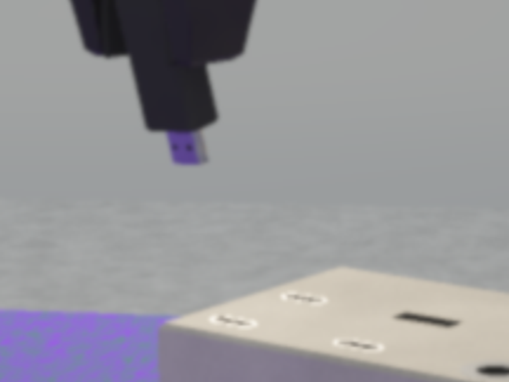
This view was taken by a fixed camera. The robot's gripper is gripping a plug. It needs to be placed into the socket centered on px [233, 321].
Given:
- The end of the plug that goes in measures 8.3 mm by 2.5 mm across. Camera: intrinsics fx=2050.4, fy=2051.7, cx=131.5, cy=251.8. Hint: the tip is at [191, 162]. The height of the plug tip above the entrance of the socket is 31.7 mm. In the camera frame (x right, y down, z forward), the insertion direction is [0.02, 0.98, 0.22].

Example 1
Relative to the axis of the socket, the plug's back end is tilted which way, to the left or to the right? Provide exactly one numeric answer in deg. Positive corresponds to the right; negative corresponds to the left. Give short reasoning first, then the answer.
Tip at [191, 162]
20 mm back along its center line: [166, 55]
If it were straight, that would be at [189, 50]
The difference has a component of 22.9 px to the left
At about 5.69 px/mm, that's 22.9 / 5.69 = 4.0 mm
Its back end leans asin(4.0 / 20) = 12° that way, so its tip points to the right
Answer: -12
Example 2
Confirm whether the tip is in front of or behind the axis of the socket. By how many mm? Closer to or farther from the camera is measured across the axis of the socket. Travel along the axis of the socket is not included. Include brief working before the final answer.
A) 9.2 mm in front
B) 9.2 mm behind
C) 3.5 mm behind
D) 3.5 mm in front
Tip at [191, 162], socket at [233, 321]
Gap along the axis ≈ 31.7 mm
Pushed straight in, it lands at [194, 335]
Its miss has a component of 12.7 px toward the viewer
Scale that way ≈ 1.38 px/mm
Offset = 12.7 / 1.38 = 9.2 mm
Answer: A
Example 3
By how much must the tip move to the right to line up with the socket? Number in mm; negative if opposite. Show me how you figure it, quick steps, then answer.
Tip at [191, 162], socket at [233, 321]
Gap along the axis ≈ 31.7 mm
Pushed straight in, it lands at [194, 335]
Its miss has a component of 39.1 px to the left
Scale that way ≈ 5.45 px/mm
Offset = 39.1 / 5.45 = 7.2 mm
Answer: 7.2
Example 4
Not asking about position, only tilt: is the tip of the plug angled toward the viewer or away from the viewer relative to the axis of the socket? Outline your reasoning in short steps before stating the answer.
If it were straight, the plug would be seen about 80° from end-on
It's seen about 75° from end-on
Its back end leans 80 - 75 = 5° toward the viewer, so its tip points away from the viewer
Answer: away
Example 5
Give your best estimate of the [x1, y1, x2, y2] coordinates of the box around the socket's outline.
[213, 317, 252, 326]
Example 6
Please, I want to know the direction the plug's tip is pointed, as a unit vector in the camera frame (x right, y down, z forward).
[0.23, 0.93, 0.29]
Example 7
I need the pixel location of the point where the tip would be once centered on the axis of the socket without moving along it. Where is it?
[230, 153]
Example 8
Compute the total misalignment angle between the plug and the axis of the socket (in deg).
13
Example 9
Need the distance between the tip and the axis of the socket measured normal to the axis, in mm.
11.6
